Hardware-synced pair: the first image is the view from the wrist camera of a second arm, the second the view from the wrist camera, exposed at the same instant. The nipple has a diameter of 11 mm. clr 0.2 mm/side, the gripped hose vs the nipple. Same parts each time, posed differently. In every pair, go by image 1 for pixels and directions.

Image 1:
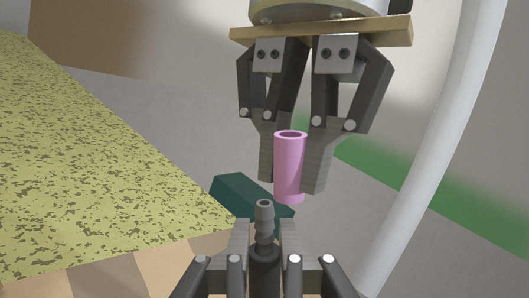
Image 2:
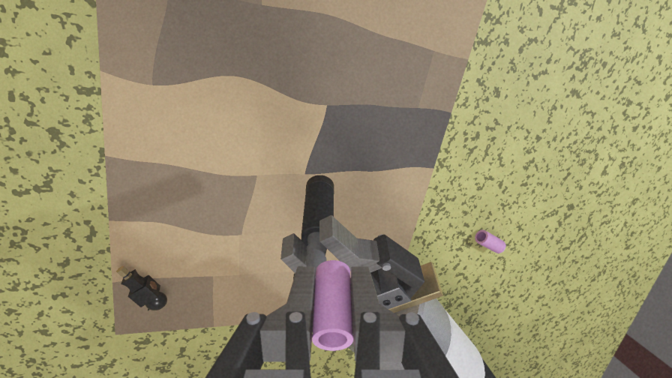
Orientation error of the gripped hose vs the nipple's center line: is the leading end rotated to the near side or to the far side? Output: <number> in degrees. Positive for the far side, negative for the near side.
0
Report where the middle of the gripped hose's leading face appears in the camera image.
(288, 197)
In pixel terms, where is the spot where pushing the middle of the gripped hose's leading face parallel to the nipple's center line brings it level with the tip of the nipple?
(288, 199)
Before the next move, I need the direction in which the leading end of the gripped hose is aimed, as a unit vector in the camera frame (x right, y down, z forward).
[0.00, 0.95, 0.31]

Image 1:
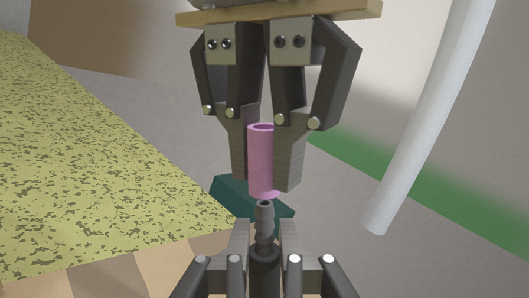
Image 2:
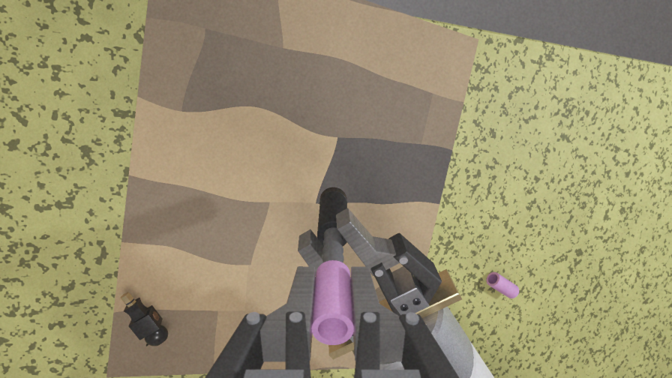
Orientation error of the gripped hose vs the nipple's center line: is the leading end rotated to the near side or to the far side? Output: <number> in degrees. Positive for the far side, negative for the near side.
0
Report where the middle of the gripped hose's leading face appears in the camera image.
(264, 192)
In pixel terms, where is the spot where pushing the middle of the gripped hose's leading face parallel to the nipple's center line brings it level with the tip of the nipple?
(264, 202)
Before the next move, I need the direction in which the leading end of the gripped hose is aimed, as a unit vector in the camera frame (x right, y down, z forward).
[0.00, 0.95, 0.31]

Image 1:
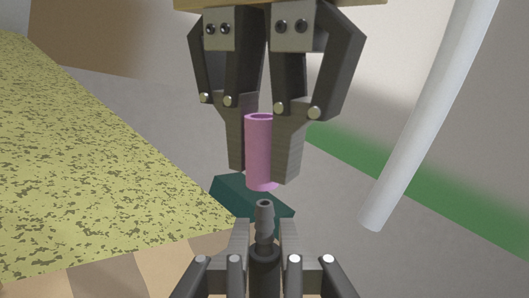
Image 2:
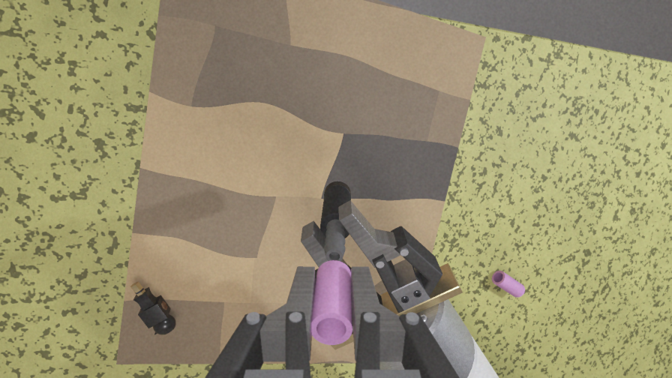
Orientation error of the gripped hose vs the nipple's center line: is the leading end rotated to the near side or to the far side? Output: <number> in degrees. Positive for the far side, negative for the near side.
0
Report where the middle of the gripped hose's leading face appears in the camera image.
(262, 184)
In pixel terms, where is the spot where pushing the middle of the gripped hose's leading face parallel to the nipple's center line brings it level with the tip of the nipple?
(262, 204)
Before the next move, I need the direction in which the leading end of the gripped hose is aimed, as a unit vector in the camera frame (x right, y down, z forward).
[0.00, 0.95, 0.31]
